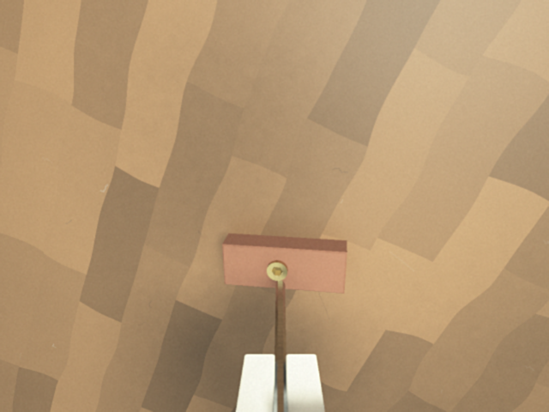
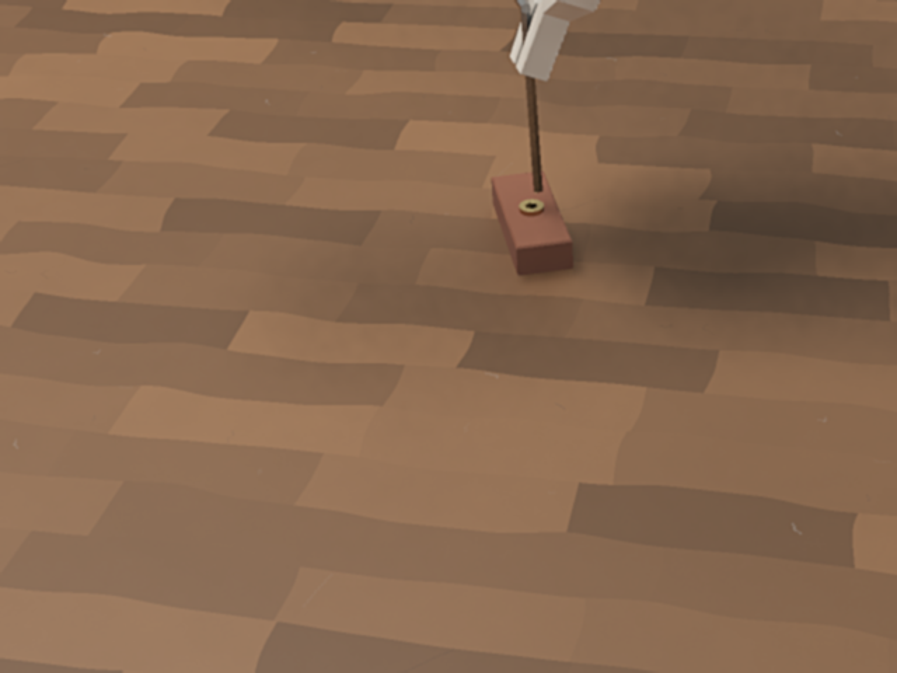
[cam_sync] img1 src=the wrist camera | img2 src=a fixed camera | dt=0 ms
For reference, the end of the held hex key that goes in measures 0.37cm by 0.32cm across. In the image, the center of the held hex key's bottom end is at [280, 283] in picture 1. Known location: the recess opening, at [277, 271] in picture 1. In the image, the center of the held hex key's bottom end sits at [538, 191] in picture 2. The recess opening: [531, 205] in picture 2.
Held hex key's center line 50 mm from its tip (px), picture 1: [280, 376]
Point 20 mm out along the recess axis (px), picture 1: [269, 299]
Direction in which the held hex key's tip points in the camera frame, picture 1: [0.00, -0.37, 0.93]
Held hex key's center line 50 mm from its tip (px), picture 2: [528, 53]
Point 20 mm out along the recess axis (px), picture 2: [529, 154]
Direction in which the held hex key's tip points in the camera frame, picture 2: [0.09, 0.89, 0.44]
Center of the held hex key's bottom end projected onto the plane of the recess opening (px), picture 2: [538, 201]
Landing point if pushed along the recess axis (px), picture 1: [281, 278]
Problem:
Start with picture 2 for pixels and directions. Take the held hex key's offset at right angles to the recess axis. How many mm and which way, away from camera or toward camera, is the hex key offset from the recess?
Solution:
2.5 mm away from the camera.
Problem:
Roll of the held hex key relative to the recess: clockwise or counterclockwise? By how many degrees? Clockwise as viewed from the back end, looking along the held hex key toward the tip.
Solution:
Can't tell exactly from this view: probably between 9° clockwise and 22° counterclockwise. I'd look again from closer, or from another side.
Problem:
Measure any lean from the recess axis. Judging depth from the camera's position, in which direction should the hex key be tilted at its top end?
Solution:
Toward the camera's position
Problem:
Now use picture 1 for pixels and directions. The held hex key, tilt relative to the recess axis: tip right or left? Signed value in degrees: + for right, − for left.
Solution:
-8
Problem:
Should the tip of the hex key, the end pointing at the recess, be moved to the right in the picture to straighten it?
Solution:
Yes
